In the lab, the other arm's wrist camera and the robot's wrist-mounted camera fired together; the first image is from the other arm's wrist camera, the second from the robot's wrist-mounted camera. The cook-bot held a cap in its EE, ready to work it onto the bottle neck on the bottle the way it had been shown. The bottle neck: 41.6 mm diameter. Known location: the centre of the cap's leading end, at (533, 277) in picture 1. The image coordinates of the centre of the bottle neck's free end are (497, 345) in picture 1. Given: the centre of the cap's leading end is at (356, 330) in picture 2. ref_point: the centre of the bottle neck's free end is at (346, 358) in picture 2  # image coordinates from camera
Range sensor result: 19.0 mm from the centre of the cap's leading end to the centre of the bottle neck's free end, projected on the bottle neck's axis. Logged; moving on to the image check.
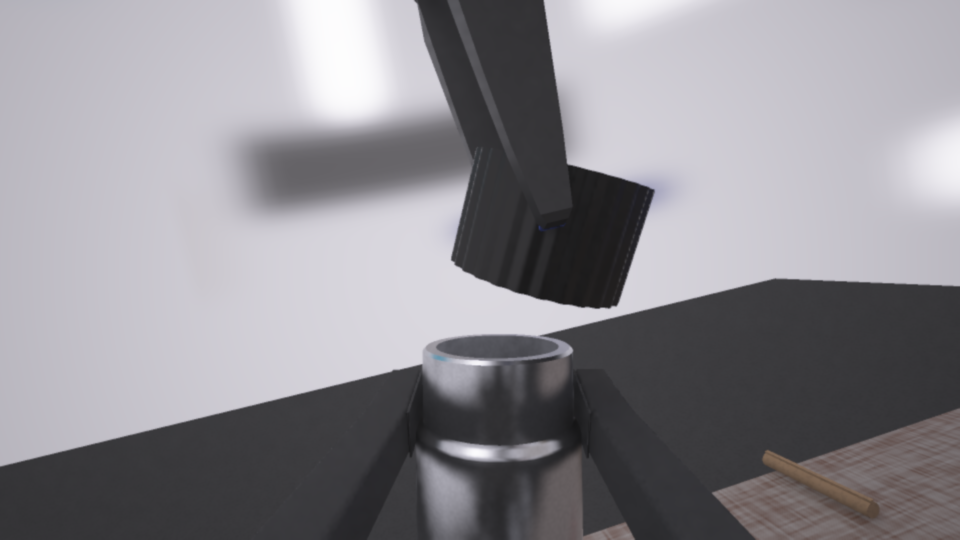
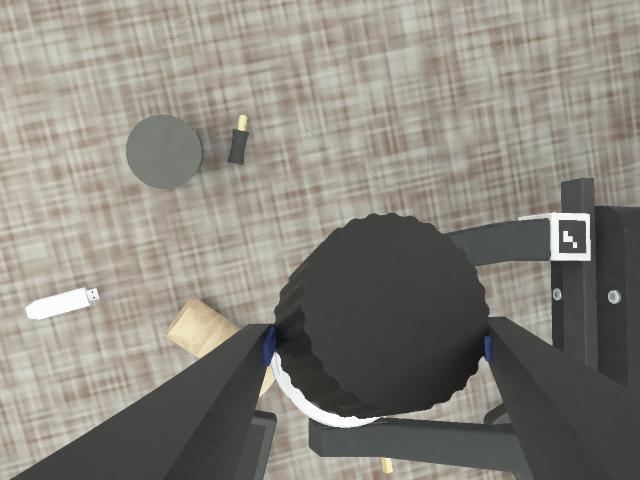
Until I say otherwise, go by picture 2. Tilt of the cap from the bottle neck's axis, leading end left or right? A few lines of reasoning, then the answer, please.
Leading end at (356, 330)
30 mm back along its center line: (398, 308)
If it were straight, that would be at (377, 342)
The difference has a component of 23.3 px right
At about 4.25 px/mm, that's 23.3 / 4.25 = 5.5 mm
Its tail end leans asin(5.5 / 30) = 11° that way, so its leading end points left
Answer: left
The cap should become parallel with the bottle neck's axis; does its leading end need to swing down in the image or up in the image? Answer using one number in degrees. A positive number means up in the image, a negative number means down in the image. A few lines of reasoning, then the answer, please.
Leading end at (356, 330)
30 mm back along its center line: (398, 308)
If it were straight, that would be at (377, 342)
The difference has a component of 33.2 px up in the image
At about 4.34 px/mm, that's 33.2 / 4.34 = 7.6 mm
Its tail end leans asin(7.6 / 30) = 15° that way, so its leading end points down in the image
Answer: 15
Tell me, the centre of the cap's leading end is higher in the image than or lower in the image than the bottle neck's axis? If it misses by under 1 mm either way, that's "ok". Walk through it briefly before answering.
Leading end at (356, 330), bottle neck at (346, 358)
Gap along the axis ≈ 19.0 mm
Pushed straight on, it lands at (346, 324)
Its miss has a component of 34.3 px up in the image
Scale that way ≈ 3.31 px/mm
Offset = 34.3 / 3.31 = 10.4 mm
Answer: higher
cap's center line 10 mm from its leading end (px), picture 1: (543, 242)
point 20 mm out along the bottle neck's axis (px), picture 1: (496, 274)
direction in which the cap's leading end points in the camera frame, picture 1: [-0.24, 0.95, 0.21]
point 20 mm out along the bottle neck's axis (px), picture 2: (357, 368)
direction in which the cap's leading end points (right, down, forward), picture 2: [-0.28, 0.29, 0.91]
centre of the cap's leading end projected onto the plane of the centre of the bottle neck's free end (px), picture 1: (534, 345)
